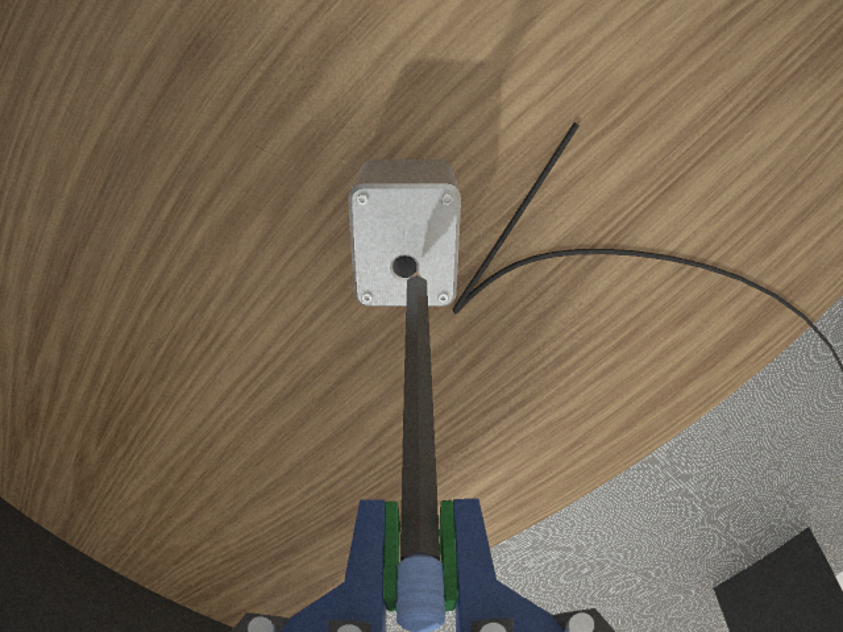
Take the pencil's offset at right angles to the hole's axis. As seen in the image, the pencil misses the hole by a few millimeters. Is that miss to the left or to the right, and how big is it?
To the right, 5 mm
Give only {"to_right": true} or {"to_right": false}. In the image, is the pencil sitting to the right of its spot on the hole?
{"to_right": true}
